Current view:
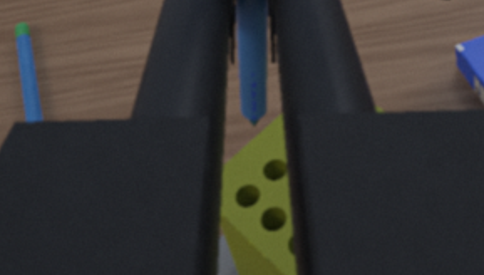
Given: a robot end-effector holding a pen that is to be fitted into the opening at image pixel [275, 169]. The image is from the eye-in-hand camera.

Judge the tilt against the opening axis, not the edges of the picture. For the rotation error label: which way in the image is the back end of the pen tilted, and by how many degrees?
Right, 8°
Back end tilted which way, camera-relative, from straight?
Toward the camera.
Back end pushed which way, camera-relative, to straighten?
Away from the camera.
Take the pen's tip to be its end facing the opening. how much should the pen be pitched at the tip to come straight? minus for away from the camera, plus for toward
+13°
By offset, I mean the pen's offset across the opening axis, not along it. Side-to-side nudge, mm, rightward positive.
2.4 mm
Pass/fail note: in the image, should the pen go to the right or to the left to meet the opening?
To the right
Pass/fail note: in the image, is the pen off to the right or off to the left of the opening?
Off to the left
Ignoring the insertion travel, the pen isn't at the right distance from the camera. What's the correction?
Move it farther from the camera.
